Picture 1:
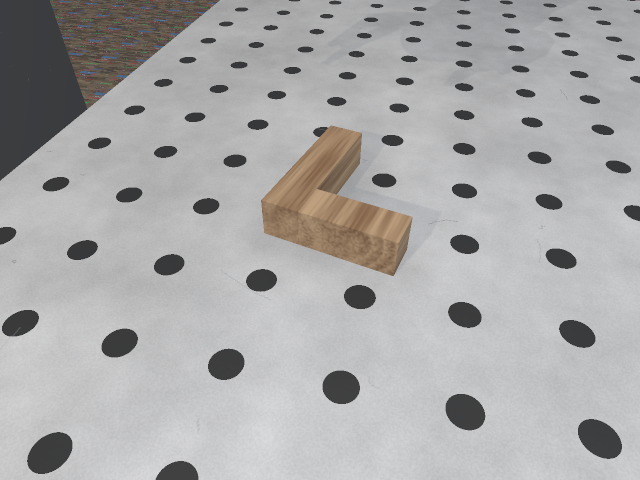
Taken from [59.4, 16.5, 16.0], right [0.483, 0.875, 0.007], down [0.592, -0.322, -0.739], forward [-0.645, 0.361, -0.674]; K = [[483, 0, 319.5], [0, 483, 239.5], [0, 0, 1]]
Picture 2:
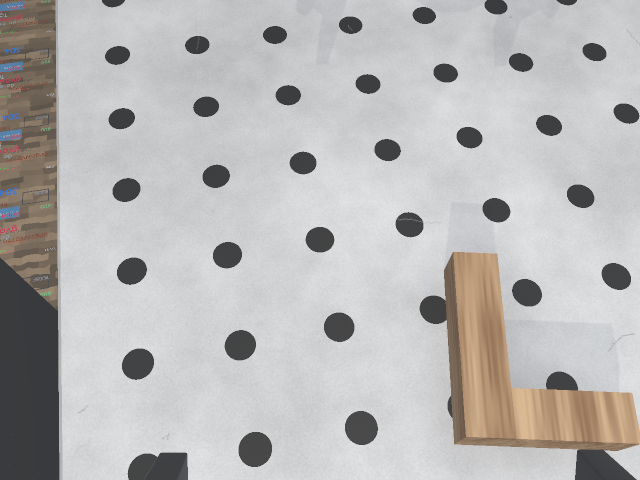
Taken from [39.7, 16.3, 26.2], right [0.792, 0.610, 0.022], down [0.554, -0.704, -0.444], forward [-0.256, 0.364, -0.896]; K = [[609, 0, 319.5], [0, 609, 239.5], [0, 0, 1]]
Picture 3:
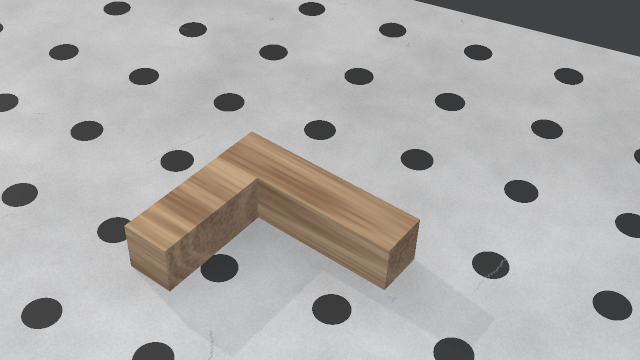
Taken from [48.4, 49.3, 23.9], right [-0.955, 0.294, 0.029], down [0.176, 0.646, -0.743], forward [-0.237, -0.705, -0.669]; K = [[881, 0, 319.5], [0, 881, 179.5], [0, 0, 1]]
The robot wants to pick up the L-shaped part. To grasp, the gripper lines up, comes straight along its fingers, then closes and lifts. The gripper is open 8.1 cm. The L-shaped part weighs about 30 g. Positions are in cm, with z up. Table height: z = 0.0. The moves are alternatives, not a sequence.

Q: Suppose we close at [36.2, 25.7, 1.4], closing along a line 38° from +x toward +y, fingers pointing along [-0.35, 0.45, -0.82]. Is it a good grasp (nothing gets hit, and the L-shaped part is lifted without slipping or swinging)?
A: No.

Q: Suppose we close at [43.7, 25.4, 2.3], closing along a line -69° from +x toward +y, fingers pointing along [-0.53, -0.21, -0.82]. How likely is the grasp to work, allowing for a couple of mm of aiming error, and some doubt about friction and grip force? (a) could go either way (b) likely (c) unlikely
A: a

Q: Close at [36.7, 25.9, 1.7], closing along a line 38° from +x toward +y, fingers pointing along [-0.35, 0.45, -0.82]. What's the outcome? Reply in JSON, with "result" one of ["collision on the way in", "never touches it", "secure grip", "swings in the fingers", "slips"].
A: {"result": "collision on the way in"}

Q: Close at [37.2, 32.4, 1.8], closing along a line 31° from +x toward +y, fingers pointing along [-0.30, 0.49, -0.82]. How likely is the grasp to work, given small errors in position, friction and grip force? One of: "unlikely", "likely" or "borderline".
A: unlikely

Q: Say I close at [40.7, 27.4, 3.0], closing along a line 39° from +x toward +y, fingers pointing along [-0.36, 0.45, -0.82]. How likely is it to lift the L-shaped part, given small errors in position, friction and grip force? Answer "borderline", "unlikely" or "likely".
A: unlikely

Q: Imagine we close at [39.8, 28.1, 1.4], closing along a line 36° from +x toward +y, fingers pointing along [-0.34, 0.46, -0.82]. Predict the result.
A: It's held firmly, and lifts cleanly.

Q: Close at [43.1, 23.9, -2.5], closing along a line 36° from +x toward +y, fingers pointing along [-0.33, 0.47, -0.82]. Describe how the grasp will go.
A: A finger hits the table on the way in.
